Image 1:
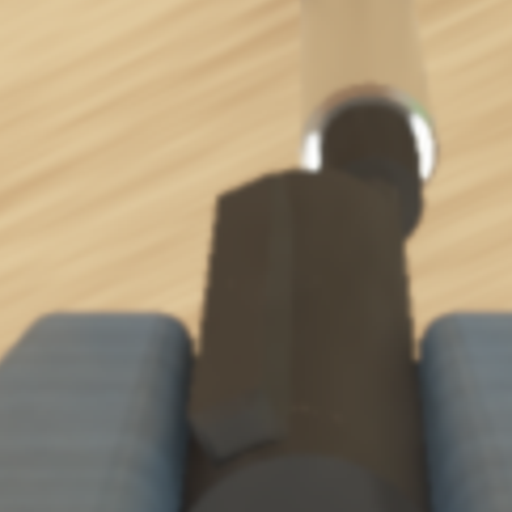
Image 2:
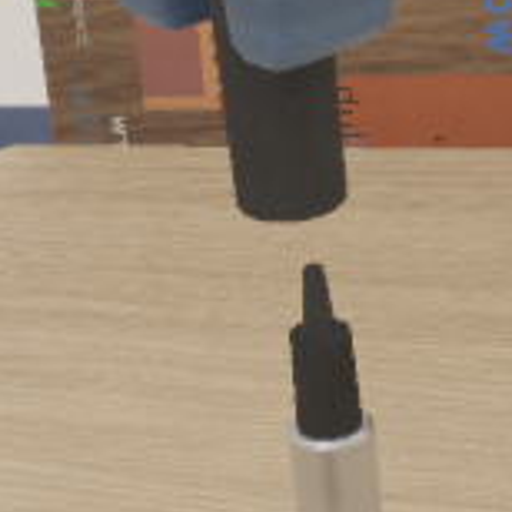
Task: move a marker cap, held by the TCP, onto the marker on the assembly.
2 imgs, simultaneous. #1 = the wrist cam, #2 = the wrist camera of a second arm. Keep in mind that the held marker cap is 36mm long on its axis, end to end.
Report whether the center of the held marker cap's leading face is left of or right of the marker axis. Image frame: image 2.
Left

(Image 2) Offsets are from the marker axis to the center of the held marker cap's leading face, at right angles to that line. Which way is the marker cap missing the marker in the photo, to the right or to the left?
It's missing it to the left.

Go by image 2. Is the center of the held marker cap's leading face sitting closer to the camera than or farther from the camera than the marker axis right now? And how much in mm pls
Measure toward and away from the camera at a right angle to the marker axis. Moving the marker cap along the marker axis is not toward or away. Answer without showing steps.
Farther, 3.8 mm

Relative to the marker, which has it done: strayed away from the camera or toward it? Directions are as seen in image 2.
away

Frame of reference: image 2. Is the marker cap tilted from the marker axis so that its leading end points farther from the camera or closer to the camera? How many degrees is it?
0°
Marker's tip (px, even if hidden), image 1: (377, 243)
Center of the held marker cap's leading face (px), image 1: (309, 257)
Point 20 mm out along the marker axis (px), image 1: (388, 385)
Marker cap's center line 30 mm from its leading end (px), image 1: (306, 506)
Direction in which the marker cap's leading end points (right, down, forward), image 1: [0.01, -0.36, 0.93]
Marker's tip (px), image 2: (313, 268)
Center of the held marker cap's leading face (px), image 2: (292, 200)
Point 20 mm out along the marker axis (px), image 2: (290, 56)
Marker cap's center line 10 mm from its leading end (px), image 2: (280, 96)
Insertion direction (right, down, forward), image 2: [0.07, 0.80, 0.59]
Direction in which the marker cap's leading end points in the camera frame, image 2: [0.08, 0.81, 0.59]
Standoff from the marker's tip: 5.2 mm
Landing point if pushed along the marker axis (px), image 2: (298, 252)
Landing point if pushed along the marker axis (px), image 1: (309, 225)

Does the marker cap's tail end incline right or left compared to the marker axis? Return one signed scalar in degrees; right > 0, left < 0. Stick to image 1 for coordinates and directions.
0

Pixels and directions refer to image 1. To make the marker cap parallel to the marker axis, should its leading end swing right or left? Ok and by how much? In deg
0°
